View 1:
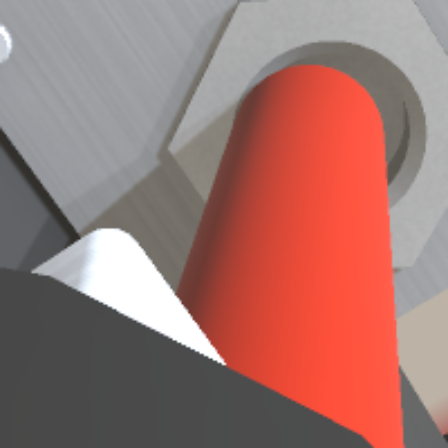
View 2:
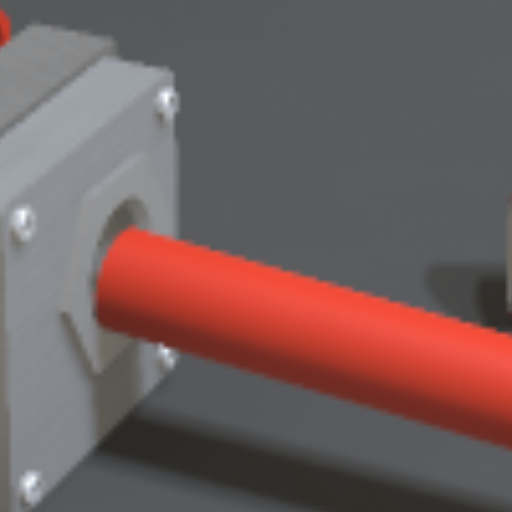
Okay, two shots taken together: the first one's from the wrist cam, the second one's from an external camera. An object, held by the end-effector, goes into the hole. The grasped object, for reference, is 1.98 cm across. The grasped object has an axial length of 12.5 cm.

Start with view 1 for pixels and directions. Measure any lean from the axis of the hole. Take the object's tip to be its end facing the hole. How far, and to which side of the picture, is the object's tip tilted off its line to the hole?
3.2° to the right

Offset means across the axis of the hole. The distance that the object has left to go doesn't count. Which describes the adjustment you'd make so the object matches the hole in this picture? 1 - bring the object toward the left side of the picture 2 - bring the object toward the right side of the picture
2

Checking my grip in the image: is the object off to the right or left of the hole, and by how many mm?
Left, 3 mm

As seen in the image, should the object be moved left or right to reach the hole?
Right
